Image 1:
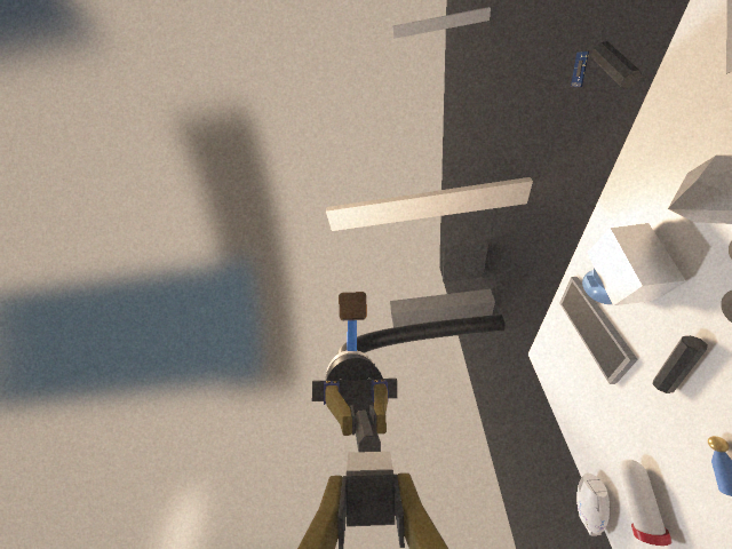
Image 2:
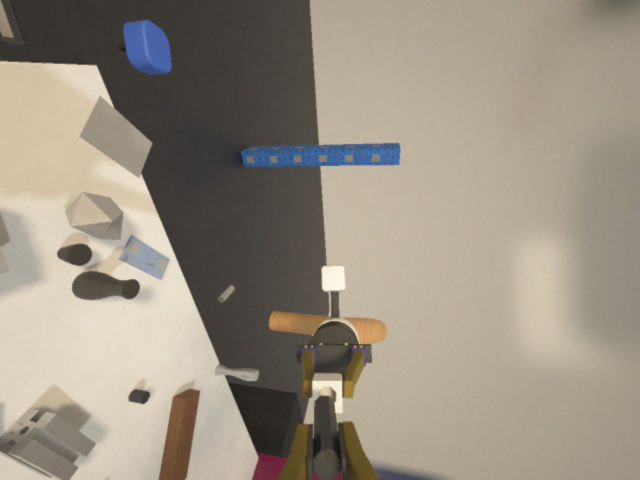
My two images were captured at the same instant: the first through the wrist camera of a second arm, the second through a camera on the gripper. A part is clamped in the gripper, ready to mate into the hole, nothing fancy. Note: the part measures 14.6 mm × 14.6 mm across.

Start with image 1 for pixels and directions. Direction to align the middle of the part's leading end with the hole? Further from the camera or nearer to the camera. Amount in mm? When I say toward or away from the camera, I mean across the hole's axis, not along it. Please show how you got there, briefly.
Image 1: tip at [369, 448], hole at [369, 473]
Image 2: tip at [324, 405], hole at [327, 396]
Let g be the gap along the axis, d the offset away from image 1's camera, and s the offset to the right in image 1
s ≈ 0.5 mm
In image 1 it looks 13.9 mm out along the axis: 0.49 g - 0.87 d = 13.9
In image 2 it looks 5.8 mm out along the axis: 0.36 g + 0.92 d + 0.17 s = 5.8
Solving: g = 23.2 mm, d = -2.9 mm
Final answer: further, 2.9 mm
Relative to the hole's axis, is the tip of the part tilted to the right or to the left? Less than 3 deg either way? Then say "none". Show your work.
Tip at [369, 448]
50 mm back along its center line: [363, 422]
If it were straight, that would be at [368, 417]
The difference has a component of 5.7 px to the left
At about 1.24 px/mm, that's 5.7 / 1.24 = 4.6 mm
Its rear end leans asin(4.6 / 50) = 5° that way, so its tip points to the right
Final answer: right
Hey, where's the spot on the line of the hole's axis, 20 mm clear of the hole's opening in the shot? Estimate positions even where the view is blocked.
[369, 455]
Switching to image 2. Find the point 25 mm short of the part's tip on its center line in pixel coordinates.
[325, 425]
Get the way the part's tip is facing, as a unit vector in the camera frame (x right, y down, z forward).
[-0.02, 0.08, 1.00]
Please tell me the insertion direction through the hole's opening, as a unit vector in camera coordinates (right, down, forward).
[0.08, 0.16, 0.98]
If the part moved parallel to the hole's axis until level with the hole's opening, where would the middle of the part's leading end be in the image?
[326, 392]
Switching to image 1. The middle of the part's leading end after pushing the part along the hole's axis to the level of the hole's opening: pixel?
[370, 468]
